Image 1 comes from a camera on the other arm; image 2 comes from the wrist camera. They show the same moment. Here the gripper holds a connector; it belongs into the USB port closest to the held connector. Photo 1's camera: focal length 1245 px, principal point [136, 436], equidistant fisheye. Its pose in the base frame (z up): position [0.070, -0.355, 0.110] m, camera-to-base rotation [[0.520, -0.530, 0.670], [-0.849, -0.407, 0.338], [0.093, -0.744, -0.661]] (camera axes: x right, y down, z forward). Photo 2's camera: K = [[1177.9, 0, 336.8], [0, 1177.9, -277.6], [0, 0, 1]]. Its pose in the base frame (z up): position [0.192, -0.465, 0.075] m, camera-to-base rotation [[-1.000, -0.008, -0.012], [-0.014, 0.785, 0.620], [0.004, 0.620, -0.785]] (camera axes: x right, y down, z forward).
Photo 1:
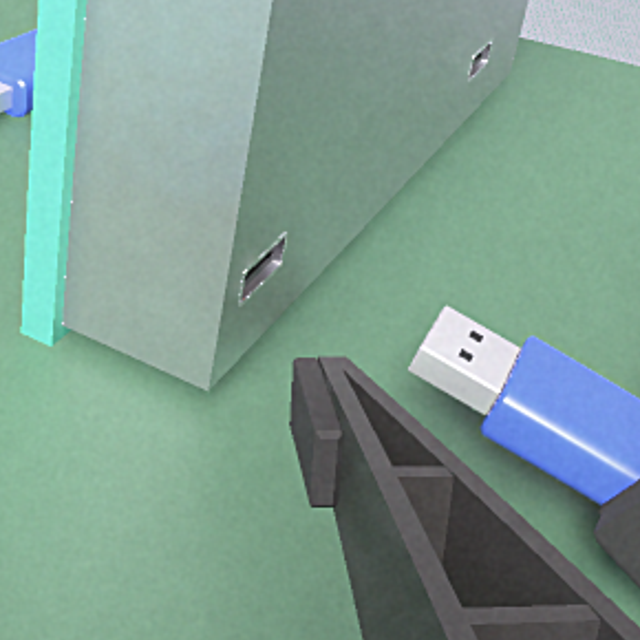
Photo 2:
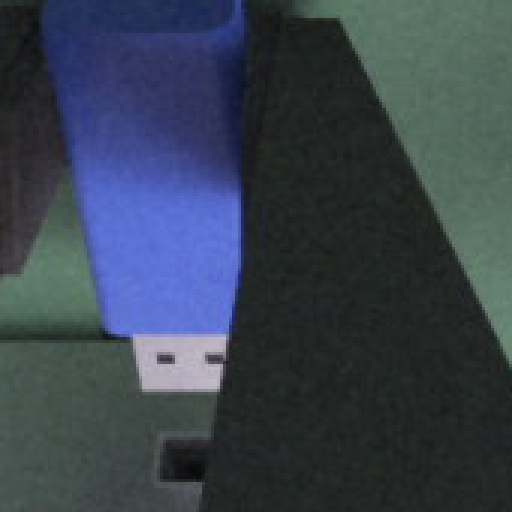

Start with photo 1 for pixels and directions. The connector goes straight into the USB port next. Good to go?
Not yet. Swing the connector's back end 6.5° up in the image and 8.2° toward the camera, pivoting on its tip. Roll it 2.0° counterclockwise, as seen from its back end. Then push it straight in.
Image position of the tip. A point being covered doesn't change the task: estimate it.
[426, 337]
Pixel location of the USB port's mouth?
[263, 268]
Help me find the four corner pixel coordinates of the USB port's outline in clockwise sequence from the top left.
[245, 273], [285, 235], [280, 264], [240, 303]
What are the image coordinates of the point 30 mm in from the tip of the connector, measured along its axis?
[619, 450]
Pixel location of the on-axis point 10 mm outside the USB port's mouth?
[328, 295]
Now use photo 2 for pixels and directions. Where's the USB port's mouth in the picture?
[209, 459]
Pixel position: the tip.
[197, 371]
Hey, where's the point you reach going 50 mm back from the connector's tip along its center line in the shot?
[145, 32]
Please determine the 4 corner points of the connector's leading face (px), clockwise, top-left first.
[147, 352], [253, 353], [249, 392], [140, 391]
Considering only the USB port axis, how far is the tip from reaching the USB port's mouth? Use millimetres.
25 mm
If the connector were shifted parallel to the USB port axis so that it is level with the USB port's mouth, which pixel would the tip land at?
[209, 460]
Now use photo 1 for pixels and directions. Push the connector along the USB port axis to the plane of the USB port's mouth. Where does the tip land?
[263, 268]
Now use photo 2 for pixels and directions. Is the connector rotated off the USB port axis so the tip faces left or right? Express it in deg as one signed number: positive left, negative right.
-0.7
